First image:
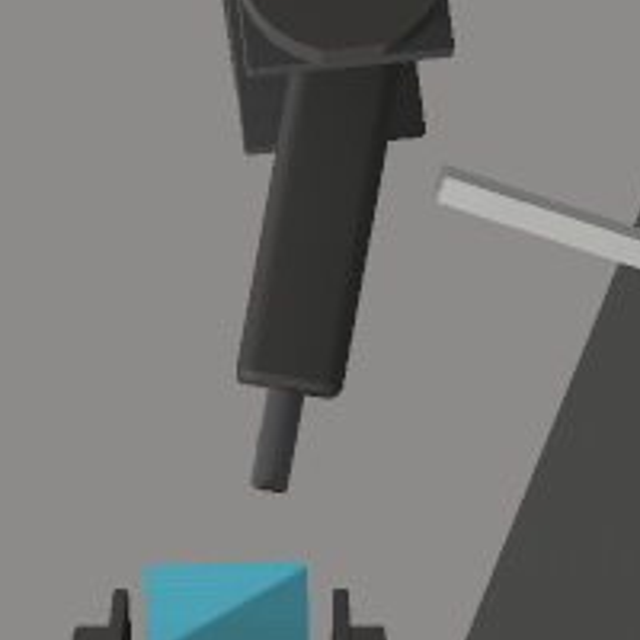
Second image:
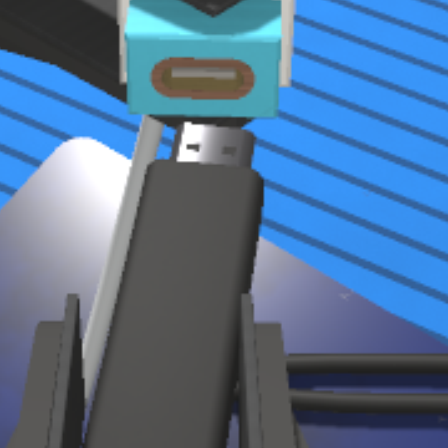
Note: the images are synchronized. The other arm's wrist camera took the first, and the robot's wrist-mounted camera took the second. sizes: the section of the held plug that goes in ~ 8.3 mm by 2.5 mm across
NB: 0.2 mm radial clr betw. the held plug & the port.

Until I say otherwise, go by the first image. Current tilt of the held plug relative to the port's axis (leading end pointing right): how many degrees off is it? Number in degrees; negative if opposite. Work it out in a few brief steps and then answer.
Leading end at (267, 489)
20 mm back along its center line: (320, 202)
If it were straight, that would be at (260, 203)
The difference has a component of 58.2 px right
At about 14.45 px/mm, that's 58.2 / 14.45 = 4.0 mm
Its rear end leans asin(4.0 / 20) = 12° that way, so its leading end points left
Final answer: -12
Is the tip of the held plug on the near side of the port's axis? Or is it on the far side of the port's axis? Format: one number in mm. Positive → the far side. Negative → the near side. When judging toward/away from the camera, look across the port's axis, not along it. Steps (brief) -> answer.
The first image: leading end at (267, 489), port at (224, 566)
The second image: leading end at (216, 132), port at (202, 78)
Let g be the gap along the axis, d the offset away from the first image's camera, and s the offset to the right in the first image
s ≈ 3.0 mm
In the first image it looks 5.2 mm out along the axis: 1.0 g - 0.03 d = 5.2
In the second image it looks 1.8 mm across the axis (right is positive): 1.0 d + 0.04 s = 1.8
Solving: g = 5.3 mm, d = 1.7 mm
Final answer: +1.7
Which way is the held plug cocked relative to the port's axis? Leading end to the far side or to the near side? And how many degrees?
Far side, 6 degrees
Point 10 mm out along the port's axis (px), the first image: (221, 419)
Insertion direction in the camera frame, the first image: [0.02, 0.99, -0.10]
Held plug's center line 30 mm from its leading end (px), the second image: (167, 384)
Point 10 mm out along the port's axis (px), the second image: (198, 136)
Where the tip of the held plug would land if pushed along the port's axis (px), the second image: (217, 103)
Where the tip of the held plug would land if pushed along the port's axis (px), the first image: (269, 566)
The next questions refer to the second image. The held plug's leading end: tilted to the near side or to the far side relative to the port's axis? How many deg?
Near side, 12 degrees
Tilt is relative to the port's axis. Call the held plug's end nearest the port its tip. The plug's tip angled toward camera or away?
toward
